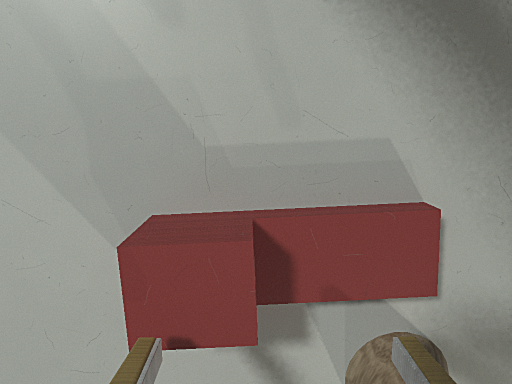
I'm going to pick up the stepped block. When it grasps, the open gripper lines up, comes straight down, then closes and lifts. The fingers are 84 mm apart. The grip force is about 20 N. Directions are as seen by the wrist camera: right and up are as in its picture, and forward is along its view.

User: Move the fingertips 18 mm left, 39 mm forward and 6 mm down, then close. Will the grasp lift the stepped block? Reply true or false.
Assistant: false
